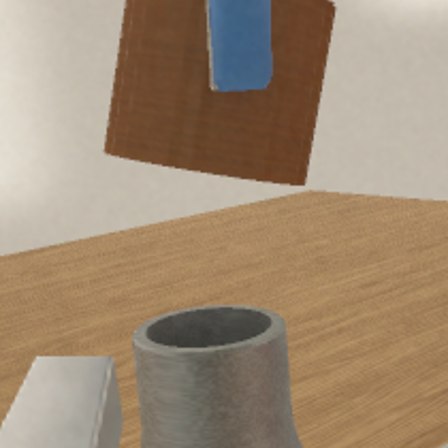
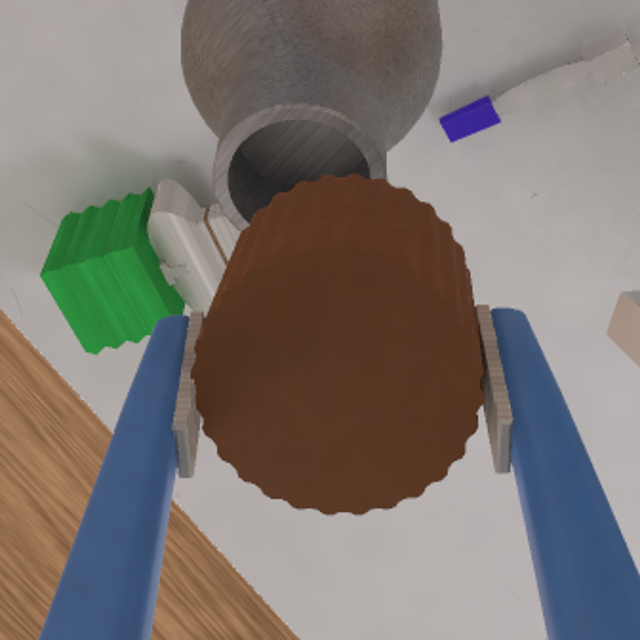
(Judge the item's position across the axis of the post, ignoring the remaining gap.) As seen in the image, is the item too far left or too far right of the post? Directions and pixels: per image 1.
Too far right
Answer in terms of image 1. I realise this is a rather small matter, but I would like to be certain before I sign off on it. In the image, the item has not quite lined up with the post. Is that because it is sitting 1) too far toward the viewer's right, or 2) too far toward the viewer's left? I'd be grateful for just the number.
1
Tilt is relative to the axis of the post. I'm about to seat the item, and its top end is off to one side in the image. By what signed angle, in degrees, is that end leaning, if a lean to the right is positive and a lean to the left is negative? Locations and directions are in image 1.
14°
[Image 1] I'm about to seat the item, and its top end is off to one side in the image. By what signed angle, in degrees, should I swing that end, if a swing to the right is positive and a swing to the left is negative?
-14°
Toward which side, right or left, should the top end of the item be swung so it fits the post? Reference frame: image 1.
left
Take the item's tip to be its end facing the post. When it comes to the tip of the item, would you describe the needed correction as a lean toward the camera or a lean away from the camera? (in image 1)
Away
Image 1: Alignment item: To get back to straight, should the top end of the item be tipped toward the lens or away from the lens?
The top end should be tipped 4° toward the lens.
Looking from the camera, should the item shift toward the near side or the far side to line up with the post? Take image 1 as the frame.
Far side
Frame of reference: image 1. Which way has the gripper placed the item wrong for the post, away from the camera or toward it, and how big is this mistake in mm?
Toward the camera, 8 mm.
